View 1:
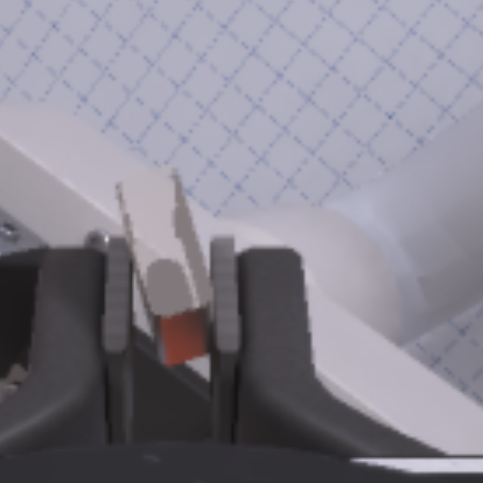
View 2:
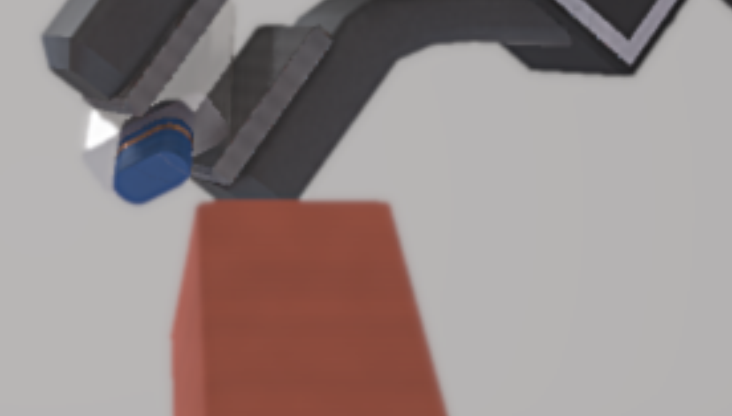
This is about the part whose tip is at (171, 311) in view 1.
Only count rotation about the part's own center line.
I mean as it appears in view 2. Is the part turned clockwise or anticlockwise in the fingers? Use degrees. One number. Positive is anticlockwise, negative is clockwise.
-16.0

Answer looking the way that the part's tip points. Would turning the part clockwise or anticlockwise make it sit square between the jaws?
Clockwise

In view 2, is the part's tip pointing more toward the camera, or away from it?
Toward

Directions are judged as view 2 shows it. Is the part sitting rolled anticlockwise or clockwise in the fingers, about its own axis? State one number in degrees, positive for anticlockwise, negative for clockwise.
-16.0

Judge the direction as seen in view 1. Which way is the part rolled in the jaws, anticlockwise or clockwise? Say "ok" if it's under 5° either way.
Anticlockwise
